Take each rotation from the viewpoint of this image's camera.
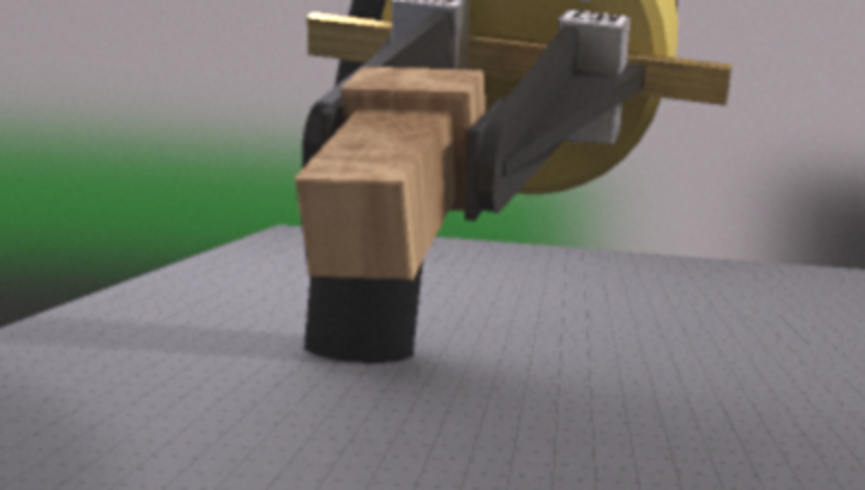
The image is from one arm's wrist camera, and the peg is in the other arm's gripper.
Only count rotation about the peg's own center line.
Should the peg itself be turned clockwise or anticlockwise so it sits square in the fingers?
Clockwise
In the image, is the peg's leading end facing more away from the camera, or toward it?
Toward
